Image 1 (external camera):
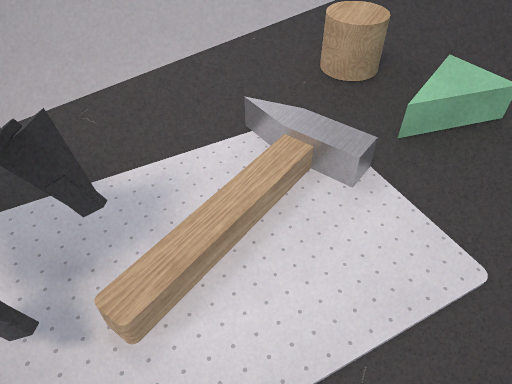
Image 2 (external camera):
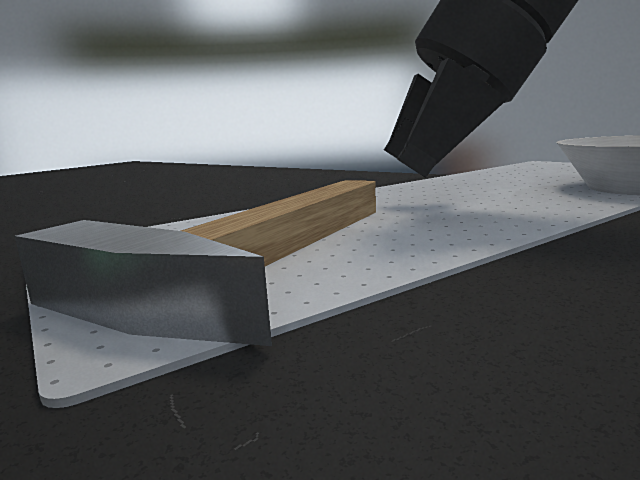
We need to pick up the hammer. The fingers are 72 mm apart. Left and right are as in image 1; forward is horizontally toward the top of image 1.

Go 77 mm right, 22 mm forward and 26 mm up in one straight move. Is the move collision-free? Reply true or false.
true
